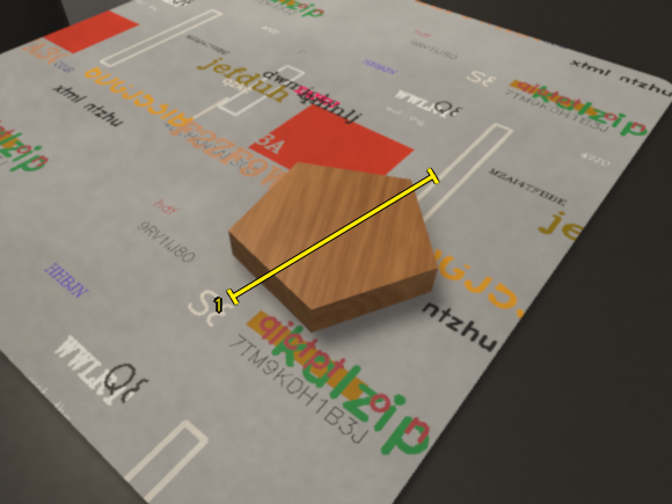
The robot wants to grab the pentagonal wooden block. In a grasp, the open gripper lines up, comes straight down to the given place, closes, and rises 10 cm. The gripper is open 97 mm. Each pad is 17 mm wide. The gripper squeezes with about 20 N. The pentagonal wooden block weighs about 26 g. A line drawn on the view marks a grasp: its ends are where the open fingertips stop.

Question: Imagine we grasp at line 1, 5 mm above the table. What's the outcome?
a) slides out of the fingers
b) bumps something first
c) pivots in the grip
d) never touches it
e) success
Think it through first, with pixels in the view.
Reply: Open fingertips: [232, 296] and [433, 176]
Way in: clear.
The fingers overlap it by 7 mm from their tips.
Width at the pads: 67 mm
Once gripped, the pads press on it head-on.
Weight: about 26 g
Center of mass: [336, 237], 3 mm horizontally from the middle of where it's gripped
The pads can hold that.
Answer: e
